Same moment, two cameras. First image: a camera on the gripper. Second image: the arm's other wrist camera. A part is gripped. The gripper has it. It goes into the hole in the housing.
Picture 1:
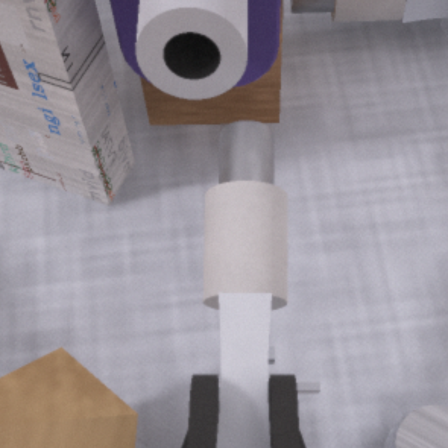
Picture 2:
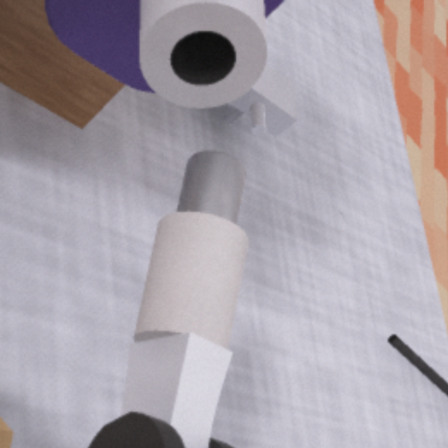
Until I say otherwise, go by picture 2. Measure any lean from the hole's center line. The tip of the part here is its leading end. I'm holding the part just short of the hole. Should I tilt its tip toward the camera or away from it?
Away from the camera.
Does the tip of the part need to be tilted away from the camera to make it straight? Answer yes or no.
yes
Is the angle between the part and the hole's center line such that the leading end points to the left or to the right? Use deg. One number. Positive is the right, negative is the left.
12
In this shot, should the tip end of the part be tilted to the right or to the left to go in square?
It should be tilted to the left.
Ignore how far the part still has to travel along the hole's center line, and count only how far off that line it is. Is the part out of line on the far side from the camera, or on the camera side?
On the far side from the camera, 11.9 mm.
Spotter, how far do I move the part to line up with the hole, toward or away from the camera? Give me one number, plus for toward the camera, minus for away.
+11.9 mm
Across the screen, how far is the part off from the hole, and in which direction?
1.6 mm to the right
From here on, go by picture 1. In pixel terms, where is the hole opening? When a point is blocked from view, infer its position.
(191, 56)
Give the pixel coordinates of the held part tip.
(247, 133)
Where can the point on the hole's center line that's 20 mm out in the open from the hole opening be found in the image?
(188, 147)
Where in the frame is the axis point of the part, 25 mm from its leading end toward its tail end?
(245, 270)
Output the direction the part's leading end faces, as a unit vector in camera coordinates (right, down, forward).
[0.01, -1.00, 0.10]
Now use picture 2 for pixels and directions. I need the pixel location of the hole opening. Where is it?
(203, 59)
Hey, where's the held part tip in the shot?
(216, 167)
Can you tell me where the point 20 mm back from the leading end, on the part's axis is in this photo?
(193, 282)
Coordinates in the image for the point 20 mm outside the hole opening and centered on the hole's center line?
(205, 162)
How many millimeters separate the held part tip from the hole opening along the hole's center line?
10.3 mm
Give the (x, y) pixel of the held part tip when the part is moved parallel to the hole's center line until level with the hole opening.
(215, 117)
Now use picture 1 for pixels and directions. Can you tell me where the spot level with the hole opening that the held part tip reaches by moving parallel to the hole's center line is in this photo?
(246, 89)
